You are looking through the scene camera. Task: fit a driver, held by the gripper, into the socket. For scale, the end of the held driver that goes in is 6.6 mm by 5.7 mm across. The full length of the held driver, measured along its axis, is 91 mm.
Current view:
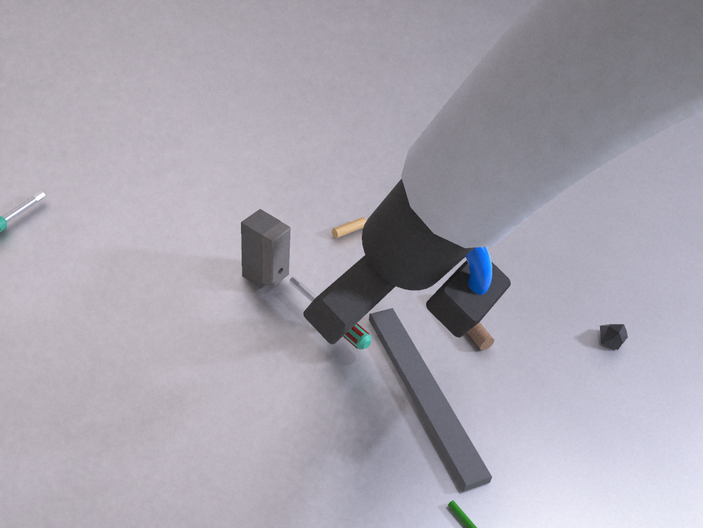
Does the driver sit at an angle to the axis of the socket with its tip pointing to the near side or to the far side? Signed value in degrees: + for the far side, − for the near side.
8
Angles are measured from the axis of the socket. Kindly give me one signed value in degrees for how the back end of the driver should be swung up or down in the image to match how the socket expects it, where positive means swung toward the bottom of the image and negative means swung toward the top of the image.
-7°
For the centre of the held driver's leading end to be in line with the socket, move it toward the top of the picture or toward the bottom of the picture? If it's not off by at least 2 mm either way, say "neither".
neither
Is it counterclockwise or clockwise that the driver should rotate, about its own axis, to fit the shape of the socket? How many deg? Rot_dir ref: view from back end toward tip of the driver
Hard to tell from this view: probably between 30 degrees clockwise and 28 degrees counterclockwise. I'd look again from closer, or from another side.
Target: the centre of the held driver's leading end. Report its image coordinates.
(292, 279)
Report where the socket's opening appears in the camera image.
(280, 271)
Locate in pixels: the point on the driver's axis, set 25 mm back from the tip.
(311, 296)
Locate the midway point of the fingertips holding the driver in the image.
(333, 321)
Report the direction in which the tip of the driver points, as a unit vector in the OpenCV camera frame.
[-0.67, -0.53, 0.52]
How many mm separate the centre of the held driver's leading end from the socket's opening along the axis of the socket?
12 mm
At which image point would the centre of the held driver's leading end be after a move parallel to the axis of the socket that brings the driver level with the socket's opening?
(280, 272)
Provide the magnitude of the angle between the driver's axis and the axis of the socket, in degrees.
11
